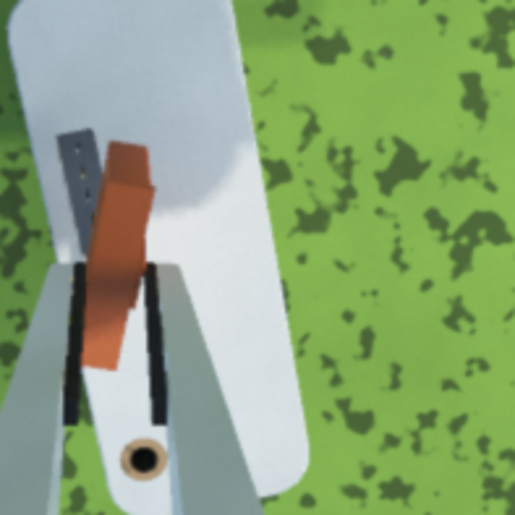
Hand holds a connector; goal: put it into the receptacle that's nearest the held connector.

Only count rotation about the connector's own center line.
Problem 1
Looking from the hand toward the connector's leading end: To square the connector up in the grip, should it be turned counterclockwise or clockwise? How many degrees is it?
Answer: Counterclockwise, 10 degrees
